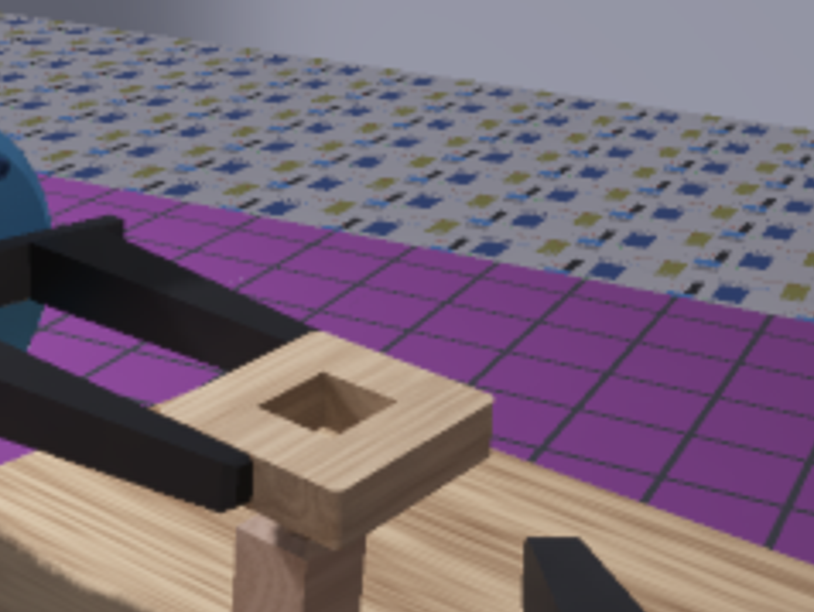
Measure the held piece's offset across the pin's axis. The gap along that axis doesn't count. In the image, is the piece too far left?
No
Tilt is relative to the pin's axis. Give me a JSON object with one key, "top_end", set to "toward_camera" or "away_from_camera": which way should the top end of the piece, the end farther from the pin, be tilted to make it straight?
{"top_end": "away_from_camera"}
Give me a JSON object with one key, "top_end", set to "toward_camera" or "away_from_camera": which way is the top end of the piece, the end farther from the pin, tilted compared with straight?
{"top_end": "toward_camera"}
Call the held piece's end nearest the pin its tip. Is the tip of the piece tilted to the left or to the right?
The tip is tilted to the right.
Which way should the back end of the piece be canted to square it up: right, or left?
It should be canted right.
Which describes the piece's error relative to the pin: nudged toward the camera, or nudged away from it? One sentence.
It's nudged toward the camera.
